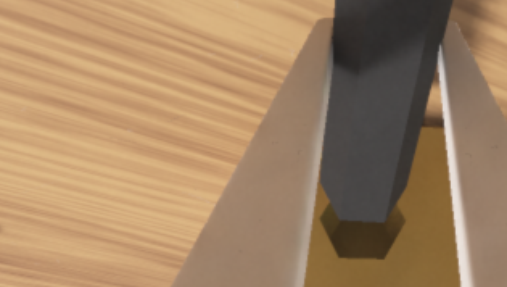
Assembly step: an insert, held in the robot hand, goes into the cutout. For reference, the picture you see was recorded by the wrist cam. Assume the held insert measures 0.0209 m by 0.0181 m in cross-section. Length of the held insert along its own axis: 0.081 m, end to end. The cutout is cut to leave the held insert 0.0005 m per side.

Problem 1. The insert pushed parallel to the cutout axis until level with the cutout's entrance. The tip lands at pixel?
(361, 210)
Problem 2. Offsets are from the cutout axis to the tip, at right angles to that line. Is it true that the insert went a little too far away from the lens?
Yes
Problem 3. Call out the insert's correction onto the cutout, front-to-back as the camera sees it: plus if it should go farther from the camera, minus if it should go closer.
-2 mm
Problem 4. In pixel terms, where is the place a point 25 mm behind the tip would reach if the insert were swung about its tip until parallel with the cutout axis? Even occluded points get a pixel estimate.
(366, 135)
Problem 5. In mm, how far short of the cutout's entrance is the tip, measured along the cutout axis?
16 mm
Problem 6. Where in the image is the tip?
(363, 184)
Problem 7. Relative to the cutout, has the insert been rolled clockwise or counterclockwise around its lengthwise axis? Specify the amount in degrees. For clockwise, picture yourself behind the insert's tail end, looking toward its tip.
0 degrees
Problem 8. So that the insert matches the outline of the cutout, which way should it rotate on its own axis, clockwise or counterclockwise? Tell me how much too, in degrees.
0 degrees
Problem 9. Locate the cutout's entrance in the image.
(362, 219)
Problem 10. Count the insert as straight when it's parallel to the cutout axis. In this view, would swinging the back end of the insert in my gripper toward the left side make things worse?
No
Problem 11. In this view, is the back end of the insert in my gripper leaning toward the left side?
No
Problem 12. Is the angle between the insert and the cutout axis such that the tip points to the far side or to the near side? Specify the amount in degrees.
near side, 5 degrees
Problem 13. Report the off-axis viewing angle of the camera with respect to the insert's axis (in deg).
28 degrees
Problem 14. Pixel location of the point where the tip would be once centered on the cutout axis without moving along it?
(364, 194)
